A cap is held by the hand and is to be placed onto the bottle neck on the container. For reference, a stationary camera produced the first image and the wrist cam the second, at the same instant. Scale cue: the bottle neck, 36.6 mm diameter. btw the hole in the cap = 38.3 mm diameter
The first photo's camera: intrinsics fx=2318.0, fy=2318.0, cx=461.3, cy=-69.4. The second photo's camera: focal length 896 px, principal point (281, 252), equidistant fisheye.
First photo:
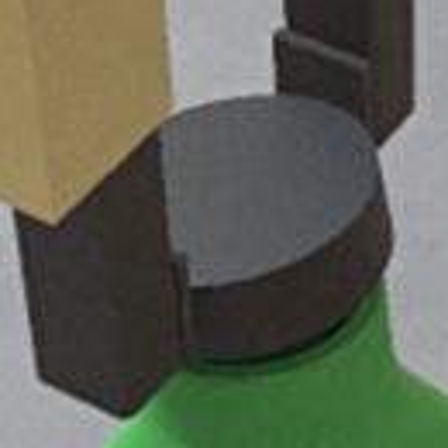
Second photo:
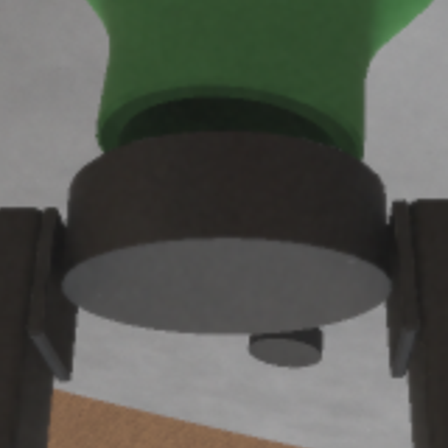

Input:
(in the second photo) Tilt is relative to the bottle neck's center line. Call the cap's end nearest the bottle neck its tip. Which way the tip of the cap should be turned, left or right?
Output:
It should be turned to the right.
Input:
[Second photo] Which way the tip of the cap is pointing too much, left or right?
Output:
It points too much to the left.
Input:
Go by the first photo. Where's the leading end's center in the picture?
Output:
(246, 259)
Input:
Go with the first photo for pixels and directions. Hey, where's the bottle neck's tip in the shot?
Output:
(256, 297)
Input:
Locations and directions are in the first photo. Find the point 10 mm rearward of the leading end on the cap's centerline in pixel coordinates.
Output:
(231, 202)
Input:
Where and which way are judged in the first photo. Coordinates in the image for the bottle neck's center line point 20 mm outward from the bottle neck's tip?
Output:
(239, 179)
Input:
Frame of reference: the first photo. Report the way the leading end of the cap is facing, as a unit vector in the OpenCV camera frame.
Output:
[0.15, 0.85, 0.51]
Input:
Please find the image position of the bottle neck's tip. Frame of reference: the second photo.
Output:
(228, 154)
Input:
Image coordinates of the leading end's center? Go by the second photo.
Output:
(227, 201)
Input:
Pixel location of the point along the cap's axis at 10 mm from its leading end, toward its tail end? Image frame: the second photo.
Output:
(226, 272)
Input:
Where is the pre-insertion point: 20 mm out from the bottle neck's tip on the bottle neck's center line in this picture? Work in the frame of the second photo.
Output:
(215, 294)
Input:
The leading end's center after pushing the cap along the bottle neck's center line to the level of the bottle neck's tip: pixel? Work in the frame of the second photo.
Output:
(231, 156)
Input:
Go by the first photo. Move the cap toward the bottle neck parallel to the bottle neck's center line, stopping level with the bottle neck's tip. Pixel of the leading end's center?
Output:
(251, 297)
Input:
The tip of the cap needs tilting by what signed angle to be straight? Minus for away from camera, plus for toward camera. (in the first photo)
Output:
+2°
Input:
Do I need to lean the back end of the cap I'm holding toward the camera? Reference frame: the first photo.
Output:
No.
